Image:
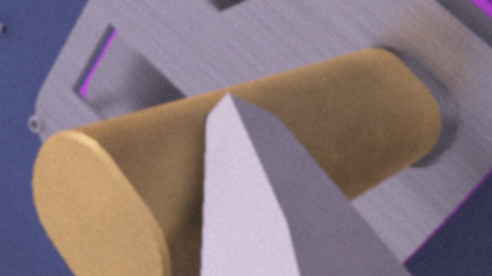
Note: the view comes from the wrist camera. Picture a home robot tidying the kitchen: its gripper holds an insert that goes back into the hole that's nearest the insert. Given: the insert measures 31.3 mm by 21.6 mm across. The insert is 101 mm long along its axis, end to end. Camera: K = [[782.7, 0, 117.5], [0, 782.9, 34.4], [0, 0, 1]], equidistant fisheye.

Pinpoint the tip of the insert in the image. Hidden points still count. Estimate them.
(389, 104)

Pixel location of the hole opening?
(399, 107)

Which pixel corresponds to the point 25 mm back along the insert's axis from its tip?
(342, 125)

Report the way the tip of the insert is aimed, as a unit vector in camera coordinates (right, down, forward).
[0.70, -0.11, 0.71]

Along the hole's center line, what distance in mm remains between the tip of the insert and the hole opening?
6.2 mm

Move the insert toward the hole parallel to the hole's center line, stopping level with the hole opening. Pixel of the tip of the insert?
(396, 99)

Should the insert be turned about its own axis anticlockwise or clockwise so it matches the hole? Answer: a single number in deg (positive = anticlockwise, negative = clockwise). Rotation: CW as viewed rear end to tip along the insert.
4

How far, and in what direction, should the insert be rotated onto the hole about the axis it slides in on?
4 degrees counterclockwise

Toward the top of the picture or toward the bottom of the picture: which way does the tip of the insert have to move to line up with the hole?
Down

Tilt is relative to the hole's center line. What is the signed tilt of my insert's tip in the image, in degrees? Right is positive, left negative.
7°

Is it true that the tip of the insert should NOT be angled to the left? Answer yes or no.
no

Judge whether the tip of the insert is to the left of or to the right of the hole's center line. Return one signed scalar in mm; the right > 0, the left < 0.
-1.0

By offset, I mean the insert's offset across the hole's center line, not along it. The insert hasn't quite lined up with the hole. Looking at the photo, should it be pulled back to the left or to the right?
It should be pulled back to the right.

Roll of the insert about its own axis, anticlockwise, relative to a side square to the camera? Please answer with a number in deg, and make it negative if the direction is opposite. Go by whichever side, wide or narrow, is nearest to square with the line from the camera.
21
